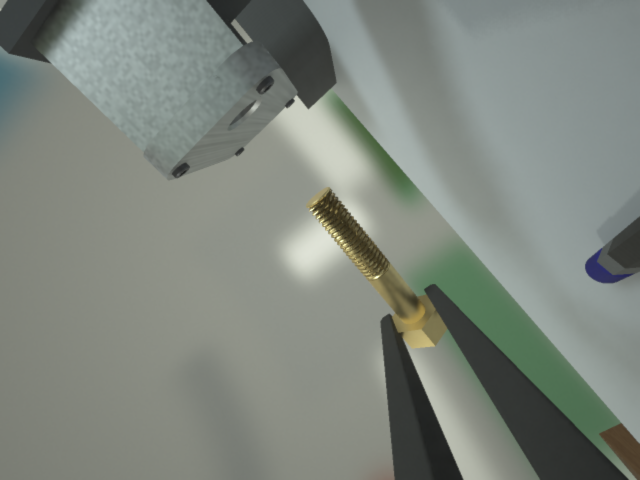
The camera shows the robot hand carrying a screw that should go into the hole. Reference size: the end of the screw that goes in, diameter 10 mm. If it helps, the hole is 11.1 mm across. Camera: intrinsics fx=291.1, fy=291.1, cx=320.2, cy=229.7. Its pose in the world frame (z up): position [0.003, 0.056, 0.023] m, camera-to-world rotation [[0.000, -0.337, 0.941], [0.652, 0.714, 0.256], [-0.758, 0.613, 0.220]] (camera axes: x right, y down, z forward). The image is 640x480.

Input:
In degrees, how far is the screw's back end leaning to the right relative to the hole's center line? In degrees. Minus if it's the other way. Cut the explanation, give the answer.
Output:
-2
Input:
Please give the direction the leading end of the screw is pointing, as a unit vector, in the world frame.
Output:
[0.00, -1.00, -0.03]
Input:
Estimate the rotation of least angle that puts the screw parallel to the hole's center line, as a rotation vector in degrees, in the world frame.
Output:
[-2, 0, 0]
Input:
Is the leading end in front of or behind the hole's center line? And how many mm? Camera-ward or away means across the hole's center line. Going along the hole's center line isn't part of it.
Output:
0 mm
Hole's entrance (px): [244, 114]
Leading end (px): [317, 196]
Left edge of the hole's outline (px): [230, 128]
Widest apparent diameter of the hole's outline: 39 px
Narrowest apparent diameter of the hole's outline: 8 px
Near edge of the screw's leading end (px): [319, 198]
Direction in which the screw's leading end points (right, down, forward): [-0.63, -0.73, -0.26]
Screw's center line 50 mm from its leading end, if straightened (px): [409, 301]
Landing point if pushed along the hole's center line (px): [245, 114]
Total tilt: 2 degrees
